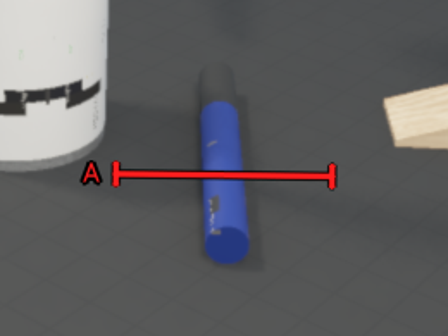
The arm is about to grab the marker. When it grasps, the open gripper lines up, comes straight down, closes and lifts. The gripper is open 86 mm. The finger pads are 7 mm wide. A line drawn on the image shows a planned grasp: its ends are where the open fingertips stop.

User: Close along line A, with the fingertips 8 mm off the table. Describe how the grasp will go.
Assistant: It's held firmly, and lifts cleanly.
